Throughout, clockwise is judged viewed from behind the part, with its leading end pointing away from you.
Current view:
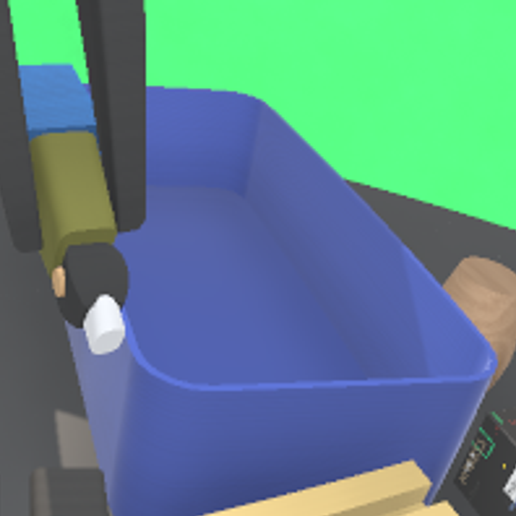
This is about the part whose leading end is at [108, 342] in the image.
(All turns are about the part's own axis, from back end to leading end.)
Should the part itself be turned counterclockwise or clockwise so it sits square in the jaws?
Clockwise
